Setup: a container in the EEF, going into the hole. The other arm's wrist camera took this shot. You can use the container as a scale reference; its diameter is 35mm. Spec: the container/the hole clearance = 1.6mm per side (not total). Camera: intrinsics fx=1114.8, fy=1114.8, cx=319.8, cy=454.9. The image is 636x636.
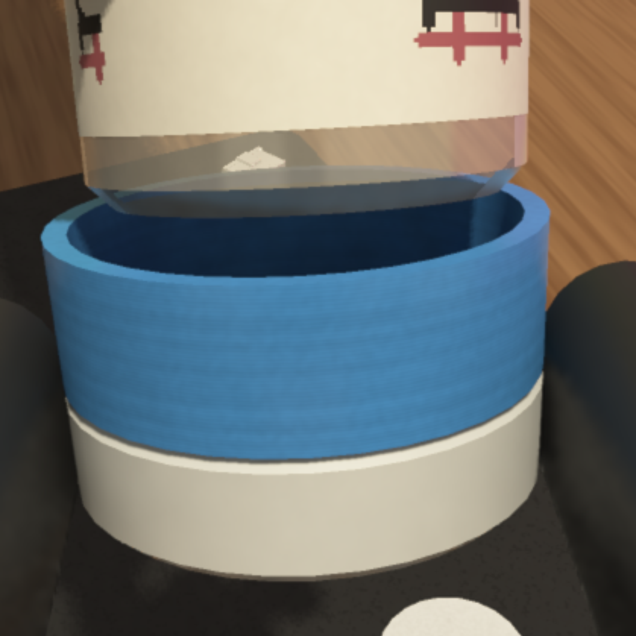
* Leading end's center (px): (307, 196)
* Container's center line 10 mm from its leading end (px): (300, 65)
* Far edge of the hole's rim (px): (294, 170)
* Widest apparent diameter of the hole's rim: 458 px
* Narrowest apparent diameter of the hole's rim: 105 px
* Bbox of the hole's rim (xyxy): [66, 169, 523, 277]
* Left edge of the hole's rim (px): (70, 225)
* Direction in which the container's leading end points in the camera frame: [0.05, 0.95, 0.30]
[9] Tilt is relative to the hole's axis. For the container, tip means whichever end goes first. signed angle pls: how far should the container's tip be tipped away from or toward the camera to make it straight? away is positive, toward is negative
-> +7°
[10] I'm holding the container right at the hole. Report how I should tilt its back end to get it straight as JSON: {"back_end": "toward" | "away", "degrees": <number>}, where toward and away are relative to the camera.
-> {"back_end": "toward", "degrees": 7}
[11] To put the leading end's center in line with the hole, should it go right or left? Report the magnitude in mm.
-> 1.0 mm left
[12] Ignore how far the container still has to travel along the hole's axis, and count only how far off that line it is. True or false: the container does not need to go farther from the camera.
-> False
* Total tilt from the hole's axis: 7°
